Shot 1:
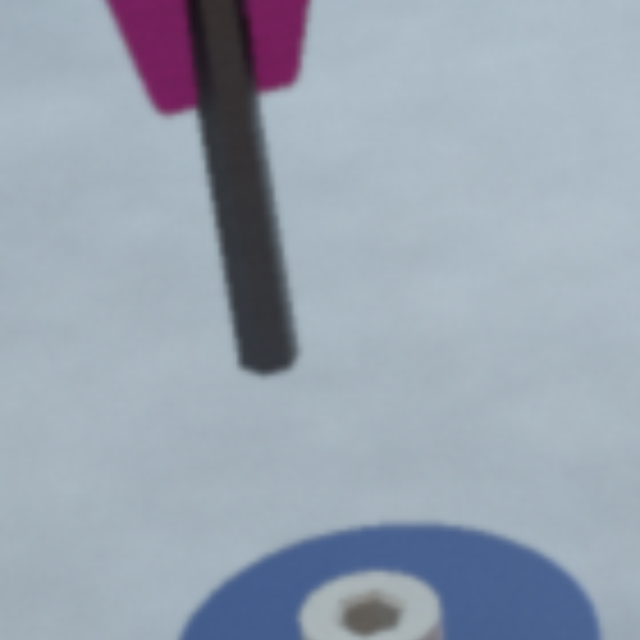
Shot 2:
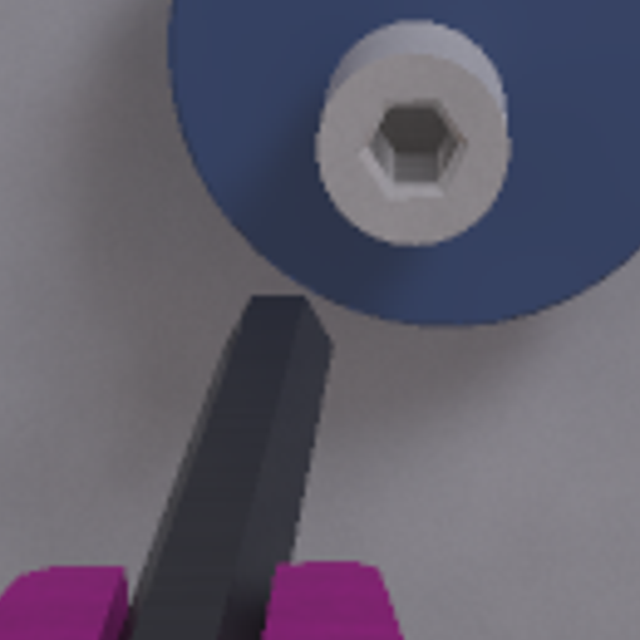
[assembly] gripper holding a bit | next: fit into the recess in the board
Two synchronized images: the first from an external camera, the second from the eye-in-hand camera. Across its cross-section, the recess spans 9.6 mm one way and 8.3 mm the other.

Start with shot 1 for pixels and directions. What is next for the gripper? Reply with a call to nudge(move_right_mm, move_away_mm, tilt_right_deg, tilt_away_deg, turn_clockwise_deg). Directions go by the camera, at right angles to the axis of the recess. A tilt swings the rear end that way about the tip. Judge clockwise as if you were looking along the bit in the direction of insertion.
nudge(9.6, 1.2, 2, -5, -2)
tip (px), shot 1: (269, 363)
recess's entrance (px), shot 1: (370, 613)
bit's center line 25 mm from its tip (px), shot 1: (243, 200)
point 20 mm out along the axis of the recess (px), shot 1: (356, 499)
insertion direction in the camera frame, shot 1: [0.03, 0.78, 0.62]
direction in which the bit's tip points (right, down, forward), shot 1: [0.08, 0.83, 0.55]
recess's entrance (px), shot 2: (413, 148)
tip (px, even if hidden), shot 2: (279, 343)
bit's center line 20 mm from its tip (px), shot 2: (248, 455)
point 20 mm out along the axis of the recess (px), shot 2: (408, 226)
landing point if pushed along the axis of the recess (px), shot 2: (322, 139)
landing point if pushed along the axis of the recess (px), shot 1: (304, 626)
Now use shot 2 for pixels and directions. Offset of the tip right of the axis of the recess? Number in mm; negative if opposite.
-9.6
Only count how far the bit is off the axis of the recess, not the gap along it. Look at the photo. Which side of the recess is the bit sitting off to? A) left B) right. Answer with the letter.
A
